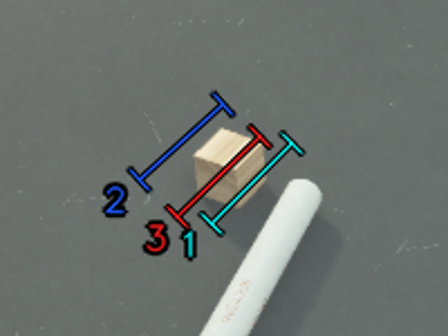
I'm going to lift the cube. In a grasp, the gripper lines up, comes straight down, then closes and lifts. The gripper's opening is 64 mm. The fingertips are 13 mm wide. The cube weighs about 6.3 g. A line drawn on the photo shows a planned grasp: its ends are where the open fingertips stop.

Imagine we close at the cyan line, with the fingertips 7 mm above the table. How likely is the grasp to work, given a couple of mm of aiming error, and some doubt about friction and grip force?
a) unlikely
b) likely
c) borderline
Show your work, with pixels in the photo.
Open fingertips: (211, 223) and (291, 143)
Way in: clear.
The fingers overlap it by 14 mm from their tips.
Width at the pads: 21 mm
Once gripped, the pads press on it head-on.
Weight: about 6.3 g
Center of mass: (230, 168), 10 mm horizontally from the middle of where it's gripped
The pads can hold that.
Answer: b
